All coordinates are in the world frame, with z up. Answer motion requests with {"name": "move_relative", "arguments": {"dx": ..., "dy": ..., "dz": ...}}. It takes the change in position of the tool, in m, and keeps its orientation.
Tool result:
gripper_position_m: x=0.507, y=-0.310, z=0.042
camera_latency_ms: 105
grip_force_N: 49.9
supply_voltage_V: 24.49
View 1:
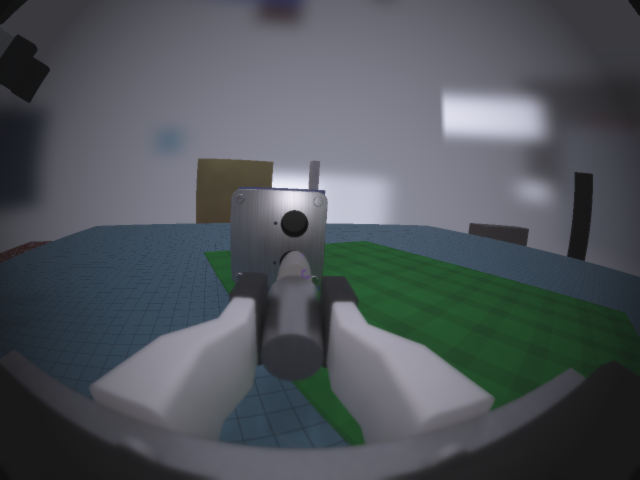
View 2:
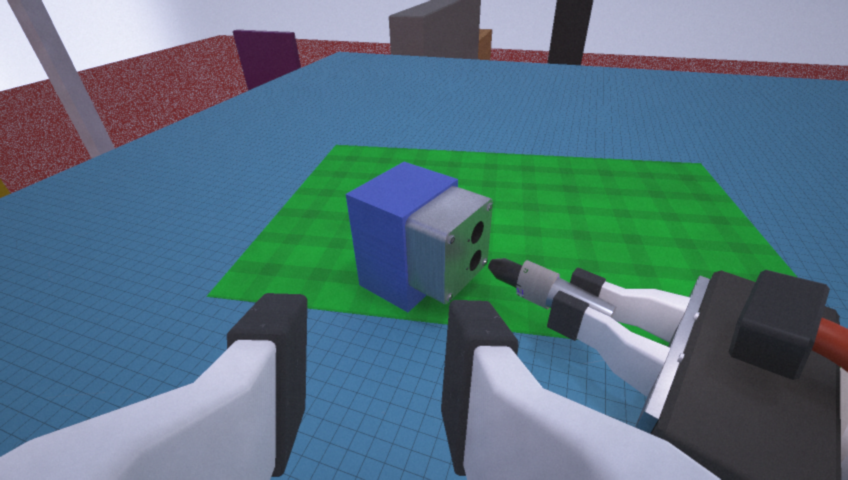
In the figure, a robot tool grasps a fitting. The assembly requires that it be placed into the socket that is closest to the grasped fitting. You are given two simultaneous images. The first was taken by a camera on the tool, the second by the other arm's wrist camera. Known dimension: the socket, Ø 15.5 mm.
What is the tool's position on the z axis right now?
0.042 m
